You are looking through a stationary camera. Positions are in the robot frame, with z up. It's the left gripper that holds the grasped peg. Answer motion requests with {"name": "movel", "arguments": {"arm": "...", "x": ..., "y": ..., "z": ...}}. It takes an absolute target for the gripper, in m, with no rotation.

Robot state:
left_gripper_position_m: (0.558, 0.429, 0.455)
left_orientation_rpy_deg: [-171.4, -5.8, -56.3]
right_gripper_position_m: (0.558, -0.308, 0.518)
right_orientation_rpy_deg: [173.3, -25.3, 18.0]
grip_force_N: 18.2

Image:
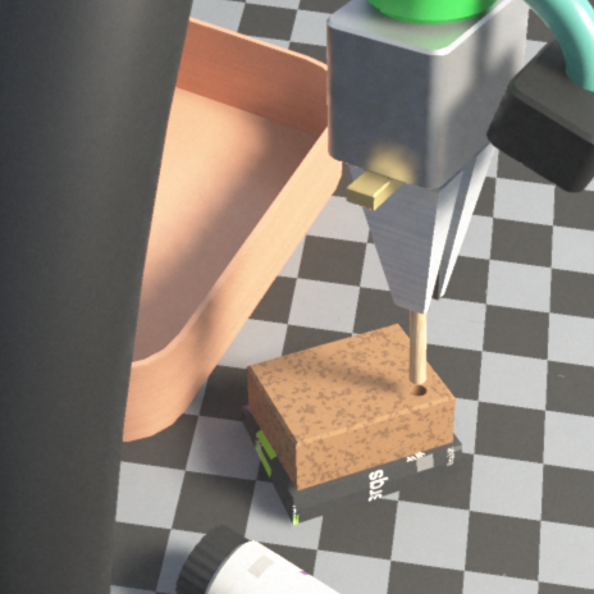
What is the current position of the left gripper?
(0.558, 0.429, 0.455)
